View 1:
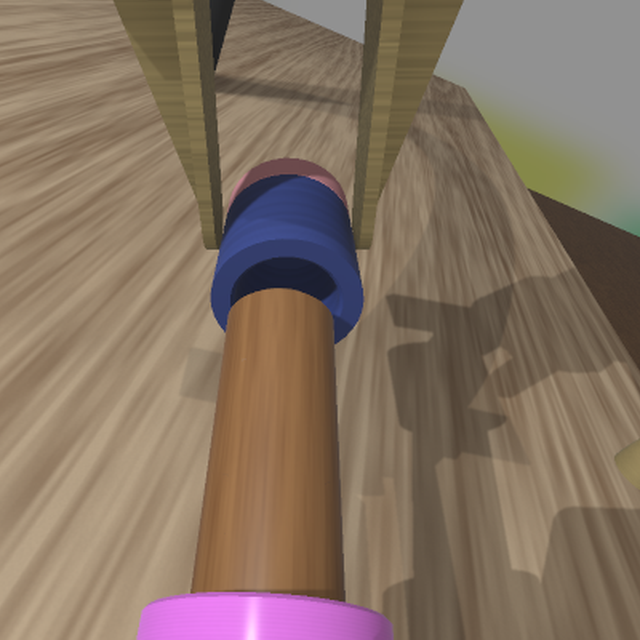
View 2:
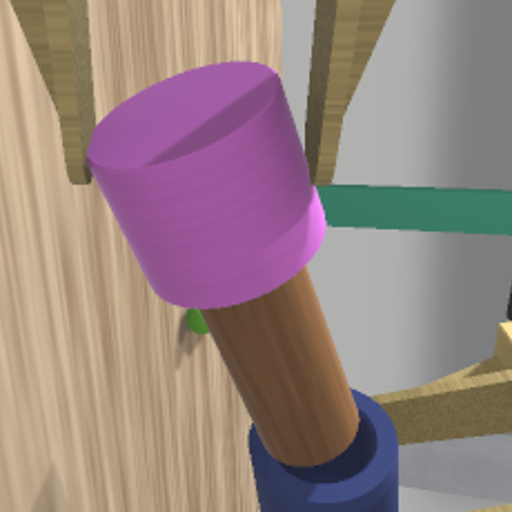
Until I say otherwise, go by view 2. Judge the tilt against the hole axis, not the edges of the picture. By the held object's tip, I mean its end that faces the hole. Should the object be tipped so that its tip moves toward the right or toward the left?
Its tip should move toward the left.
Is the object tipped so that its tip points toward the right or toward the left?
Its tip points toward the right.
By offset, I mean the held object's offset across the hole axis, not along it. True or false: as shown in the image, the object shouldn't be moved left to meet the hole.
True
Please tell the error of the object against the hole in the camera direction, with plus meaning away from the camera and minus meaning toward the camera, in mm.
+0.9 mm
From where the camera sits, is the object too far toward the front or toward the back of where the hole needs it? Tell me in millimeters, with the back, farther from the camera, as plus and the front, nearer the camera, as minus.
+0.9 mm
